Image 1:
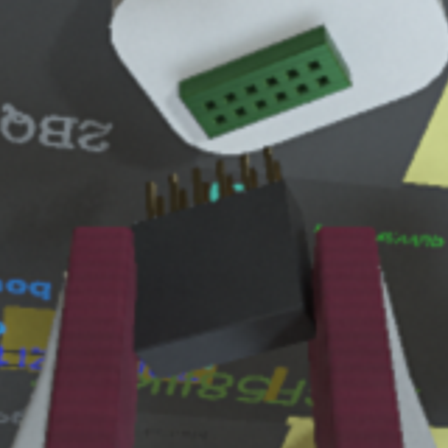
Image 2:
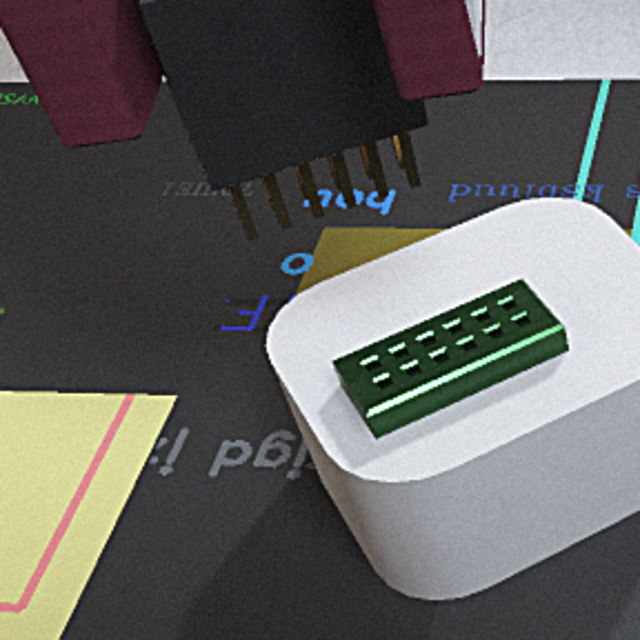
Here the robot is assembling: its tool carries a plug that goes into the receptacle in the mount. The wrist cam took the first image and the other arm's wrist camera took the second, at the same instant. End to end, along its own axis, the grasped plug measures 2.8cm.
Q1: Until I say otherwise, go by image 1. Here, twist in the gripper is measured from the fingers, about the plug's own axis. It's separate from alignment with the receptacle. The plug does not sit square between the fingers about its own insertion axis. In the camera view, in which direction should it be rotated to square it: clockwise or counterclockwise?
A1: Clockwise

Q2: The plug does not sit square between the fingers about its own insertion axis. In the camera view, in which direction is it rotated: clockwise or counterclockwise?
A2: Counterclockwise

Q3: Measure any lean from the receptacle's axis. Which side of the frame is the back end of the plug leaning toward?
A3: Right

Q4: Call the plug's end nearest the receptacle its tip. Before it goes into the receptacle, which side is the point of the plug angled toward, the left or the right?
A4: It's angled toward the left.

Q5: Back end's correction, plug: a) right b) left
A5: b

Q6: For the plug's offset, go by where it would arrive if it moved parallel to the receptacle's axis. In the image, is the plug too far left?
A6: Yes

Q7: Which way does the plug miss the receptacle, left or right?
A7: left

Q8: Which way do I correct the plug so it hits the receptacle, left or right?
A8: right

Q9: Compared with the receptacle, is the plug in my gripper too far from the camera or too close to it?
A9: It's too close to the camera.

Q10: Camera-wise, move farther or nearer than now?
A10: Farther

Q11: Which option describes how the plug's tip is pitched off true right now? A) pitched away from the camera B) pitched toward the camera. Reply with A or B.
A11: B

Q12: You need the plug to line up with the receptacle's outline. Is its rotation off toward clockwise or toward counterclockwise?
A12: It's off toward clockwise.

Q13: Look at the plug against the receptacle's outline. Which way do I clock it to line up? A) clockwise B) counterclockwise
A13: B
